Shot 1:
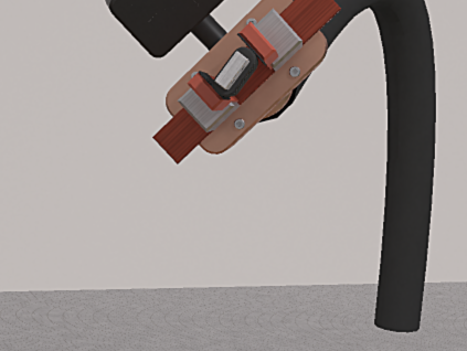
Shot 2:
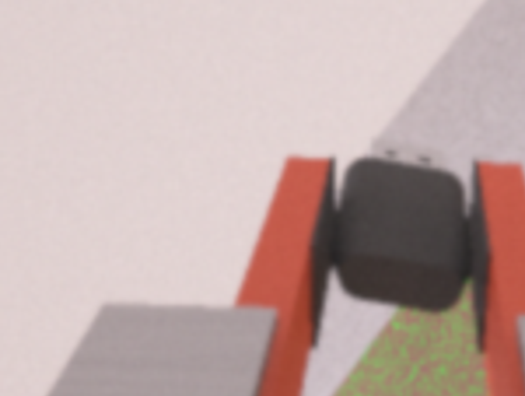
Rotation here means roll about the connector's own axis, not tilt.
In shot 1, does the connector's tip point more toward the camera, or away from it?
toward
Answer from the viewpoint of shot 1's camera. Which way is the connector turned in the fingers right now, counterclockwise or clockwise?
counterclockwise
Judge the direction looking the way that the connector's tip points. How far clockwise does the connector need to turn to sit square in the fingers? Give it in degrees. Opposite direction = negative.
-9.5
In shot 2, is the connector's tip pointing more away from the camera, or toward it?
away
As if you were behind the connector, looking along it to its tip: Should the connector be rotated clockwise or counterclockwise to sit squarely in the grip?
counterclockwise
